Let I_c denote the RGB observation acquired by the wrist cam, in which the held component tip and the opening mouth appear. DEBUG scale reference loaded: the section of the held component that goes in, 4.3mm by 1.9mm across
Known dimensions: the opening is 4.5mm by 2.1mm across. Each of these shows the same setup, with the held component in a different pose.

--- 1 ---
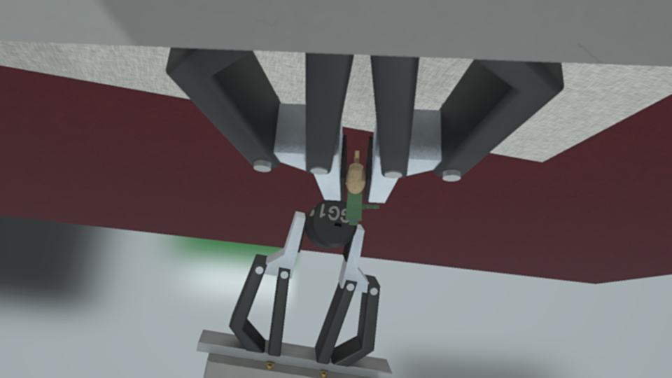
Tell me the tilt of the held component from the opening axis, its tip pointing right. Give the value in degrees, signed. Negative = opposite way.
11.6

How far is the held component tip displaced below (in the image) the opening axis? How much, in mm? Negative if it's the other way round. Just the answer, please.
2.7

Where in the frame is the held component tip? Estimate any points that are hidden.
(353, 223)

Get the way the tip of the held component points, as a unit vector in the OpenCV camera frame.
[0.02, 0.33, 0.95]

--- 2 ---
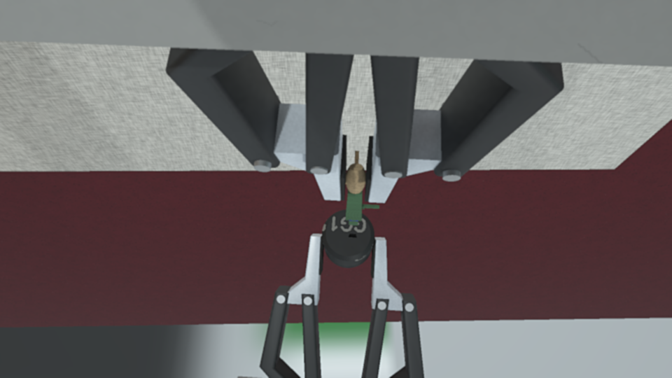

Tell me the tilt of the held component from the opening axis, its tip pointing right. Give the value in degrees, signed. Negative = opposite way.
0.0

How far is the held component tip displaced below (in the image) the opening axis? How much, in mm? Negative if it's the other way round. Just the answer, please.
0.0

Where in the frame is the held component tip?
(353, 223)

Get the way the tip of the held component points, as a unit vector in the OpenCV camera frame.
[0.02, 0.33, 0.95]

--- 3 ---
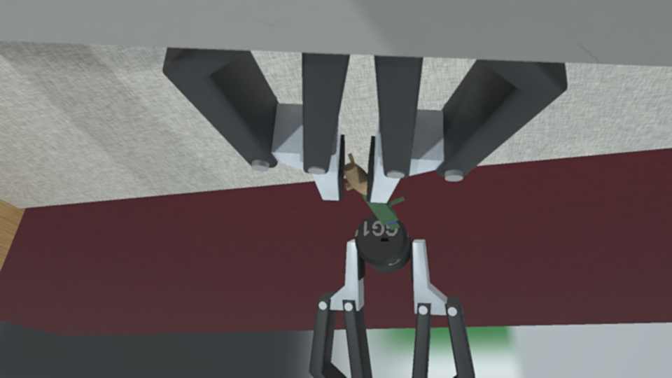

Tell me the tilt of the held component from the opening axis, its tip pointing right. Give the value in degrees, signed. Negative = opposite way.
3.3

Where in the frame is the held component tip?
(395, 226)

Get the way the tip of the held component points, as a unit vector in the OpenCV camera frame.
[0.33, 0.35, 0.88]

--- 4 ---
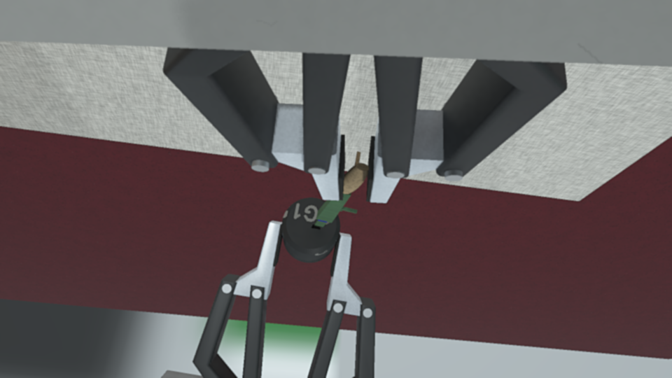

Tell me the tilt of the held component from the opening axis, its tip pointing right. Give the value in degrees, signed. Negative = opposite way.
-8.1

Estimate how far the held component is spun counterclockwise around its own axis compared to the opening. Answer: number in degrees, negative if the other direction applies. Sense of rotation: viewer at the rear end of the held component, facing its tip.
-1.0

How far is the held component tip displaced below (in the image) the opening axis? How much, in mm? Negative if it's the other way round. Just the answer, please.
-0.4

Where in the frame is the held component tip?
(319, 224)

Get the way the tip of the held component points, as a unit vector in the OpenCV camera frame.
[-0.23, 0.33, 0.92]

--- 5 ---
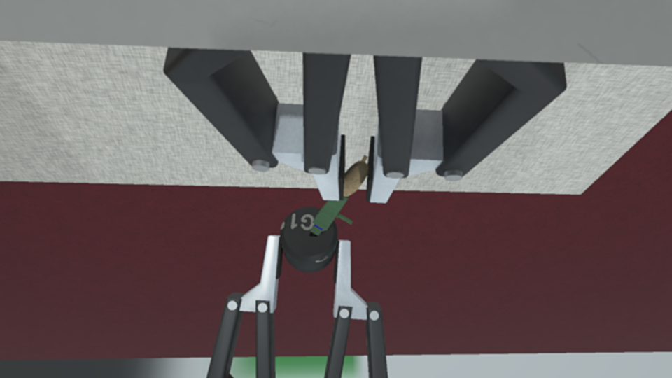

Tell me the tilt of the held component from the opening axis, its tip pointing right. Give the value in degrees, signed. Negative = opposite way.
-12.6

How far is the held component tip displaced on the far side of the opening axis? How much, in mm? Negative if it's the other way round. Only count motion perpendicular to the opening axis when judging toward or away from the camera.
-1.2

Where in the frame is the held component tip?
(315, 231)

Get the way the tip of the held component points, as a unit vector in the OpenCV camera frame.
[-0.26, 0.39, 0.89]

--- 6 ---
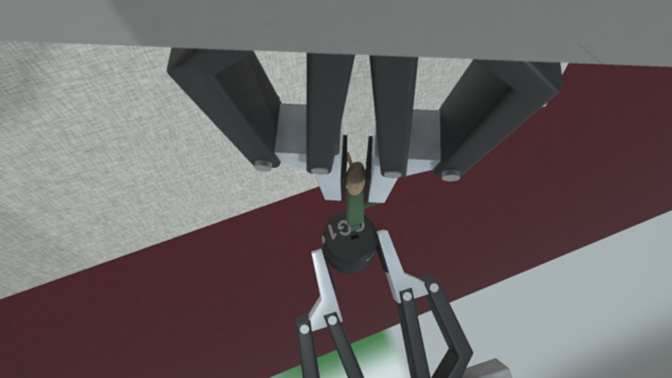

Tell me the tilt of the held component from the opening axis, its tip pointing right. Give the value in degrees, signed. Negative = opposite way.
-0.2

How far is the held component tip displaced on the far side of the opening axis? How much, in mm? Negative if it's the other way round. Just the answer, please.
-0.1

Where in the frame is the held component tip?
(354, 228)

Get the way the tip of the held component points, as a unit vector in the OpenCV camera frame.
[0.03, 0.37, 0.93]

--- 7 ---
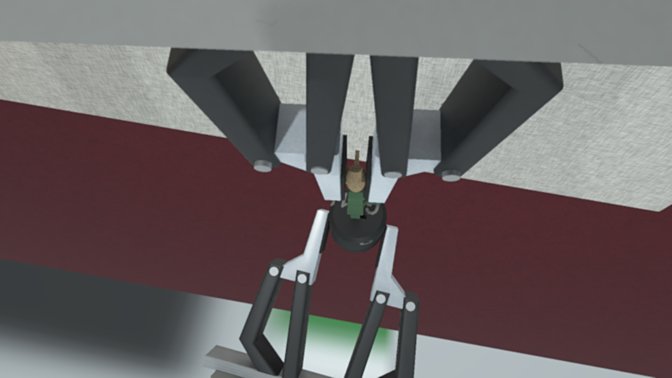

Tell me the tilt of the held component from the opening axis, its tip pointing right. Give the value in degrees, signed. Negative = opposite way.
0.5

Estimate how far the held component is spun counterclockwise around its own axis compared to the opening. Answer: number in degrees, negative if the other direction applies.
10.1

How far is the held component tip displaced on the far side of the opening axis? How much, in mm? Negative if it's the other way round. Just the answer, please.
-0.9

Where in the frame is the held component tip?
(355, 216)

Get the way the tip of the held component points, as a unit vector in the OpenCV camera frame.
[0.04, 0.27, 0.96]

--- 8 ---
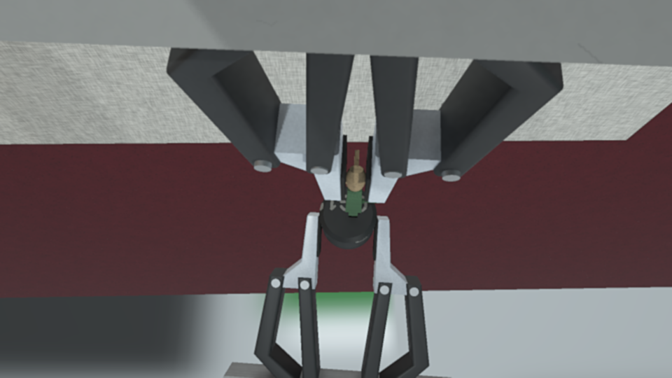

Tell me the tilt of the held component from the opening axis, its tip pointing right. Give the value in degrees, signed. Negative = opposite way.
-0.3

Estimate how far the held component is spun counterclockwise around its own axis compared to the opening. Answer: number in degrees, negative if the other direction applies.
0.0

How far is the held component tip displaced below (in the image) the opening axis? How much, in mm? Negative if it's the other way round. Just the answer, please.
0.0

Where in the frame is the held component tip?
(353, 214)

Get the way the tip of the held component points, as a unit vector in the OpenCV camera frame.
[0.02, 0.25, 0.97]
